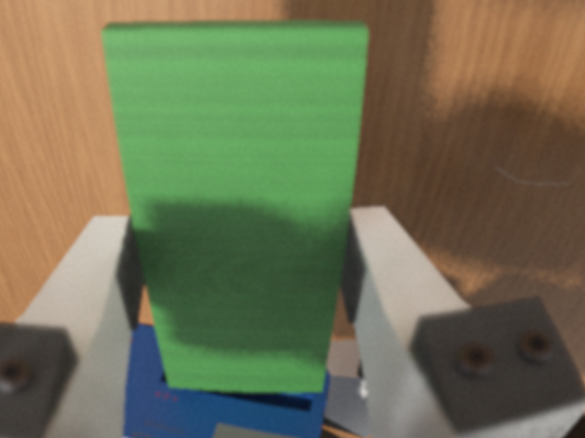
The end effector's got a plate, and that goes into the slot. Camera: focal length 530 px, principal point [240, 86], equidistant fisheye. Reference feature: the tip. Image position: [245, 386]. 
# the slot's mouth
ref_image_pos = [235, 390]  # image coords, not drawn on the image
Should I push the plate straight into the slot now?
Not yet. Turn the plate 11 deg clockwise, as seen from its back end. Shift the plate 2.6 mm left and 0.5 mm away from the camera. Then guide it straight in.
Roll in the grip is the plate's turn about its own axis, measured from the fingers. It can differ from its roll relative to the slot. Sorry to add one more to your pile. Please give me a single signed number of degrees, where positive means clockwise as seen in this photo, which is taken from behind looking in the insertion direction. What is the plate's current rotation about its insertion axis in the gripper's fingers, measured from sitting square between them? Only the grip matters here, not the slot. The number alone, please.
5
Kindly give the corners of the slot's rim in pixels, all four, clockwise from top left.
[165, 366], [313, 396], [310, 412], [159, 381]
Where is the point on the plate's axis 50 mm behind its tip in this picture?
[240, 250]
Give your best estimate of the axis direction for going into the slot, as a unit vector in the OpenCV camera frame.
[0.02, 0.89, 0.46]
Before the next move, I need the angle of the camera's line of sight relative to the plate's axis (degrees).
30 deg
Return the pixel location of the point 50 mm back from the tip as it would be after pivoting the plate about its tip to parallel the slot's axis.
[240, 250]
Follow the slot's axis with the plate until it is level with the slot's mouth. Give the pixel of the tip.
[245, 391]
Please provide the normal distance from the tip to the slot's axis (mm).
2.6 mm
